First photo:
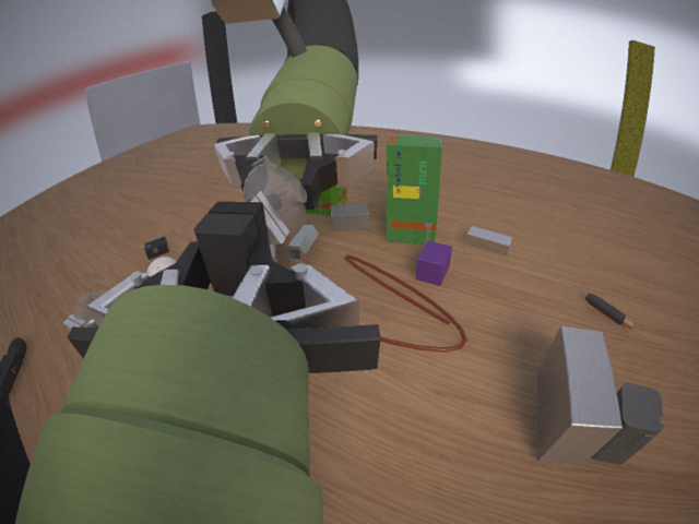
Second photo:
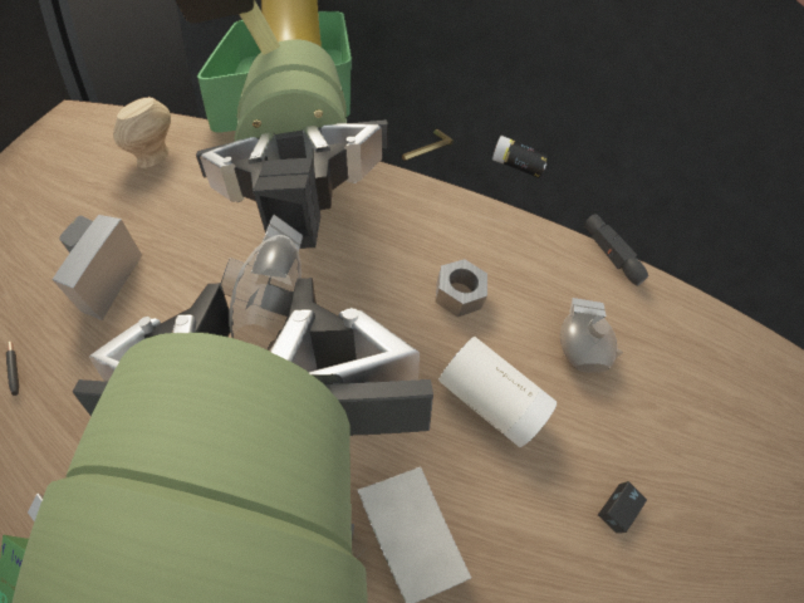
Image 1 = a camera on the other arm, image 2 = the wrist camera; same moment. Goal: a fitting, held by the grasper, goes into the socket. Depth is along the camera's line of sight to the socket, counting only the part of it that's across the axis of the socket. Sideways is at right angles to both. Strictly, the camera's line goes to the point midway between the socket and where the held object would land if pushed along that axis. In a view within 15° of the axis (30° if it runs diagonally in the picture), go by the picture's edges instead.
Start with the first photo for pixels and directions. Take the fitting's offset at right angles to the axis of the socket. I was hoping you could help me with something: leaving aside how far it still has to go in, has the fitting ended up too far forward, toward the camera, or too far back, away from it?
back
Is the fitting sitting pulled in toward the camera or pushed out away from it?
Pushed out away from the camera, 1.4 mm.
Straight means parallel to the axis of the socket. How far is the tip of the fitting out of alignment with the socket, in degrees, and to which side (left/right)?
2 degrees, left
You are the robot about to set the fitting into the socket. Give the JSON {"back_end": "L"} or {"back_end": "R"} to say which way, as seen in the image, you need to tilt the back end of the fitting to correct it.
{"back_end": "L"}
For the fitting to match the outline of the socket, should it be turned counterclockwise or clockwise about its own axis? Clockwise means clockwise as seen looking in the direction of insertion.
counterclockwise
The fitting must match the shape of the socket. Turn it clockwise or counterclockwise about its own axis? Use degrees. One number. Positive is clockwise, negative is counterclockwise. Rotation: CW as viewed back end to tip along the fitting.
-29
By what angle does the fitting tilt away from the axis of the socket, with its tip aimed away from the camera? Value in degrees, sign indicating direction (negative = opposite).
2
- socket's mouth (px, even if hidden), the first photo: (246, 234)
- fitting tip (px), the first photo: (255, 228)
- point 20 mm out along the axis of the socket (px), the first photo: (260, 213)
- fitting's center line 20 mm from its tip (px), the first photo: (270, 208)
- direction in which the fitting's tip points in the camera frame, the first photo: [-0.16, 0.60, -0.78]
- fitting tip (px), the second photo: (280, 240)
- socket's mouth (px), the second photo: (285, 221)
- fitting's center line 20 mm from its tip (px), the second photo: (269, 276)
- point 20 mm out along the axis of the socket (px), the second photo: (277, 255)
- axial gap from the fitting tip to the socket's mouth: 9.0 mm
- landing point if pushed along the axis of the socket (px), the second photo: (284, 225)
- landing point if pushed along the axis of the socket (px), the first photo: (249, 239)
